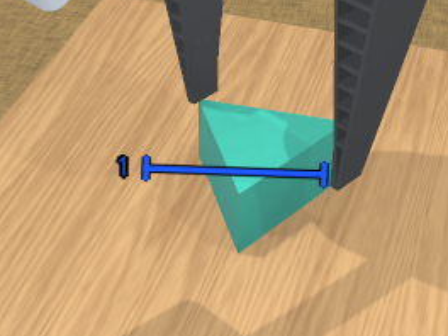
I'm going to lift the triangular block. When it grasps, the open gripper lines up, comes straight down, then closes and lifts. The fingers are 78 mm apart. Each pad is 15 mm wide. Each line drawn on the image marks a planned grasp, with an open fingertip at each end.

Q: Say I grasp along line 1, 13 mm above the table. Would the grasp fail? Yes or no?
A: Yes
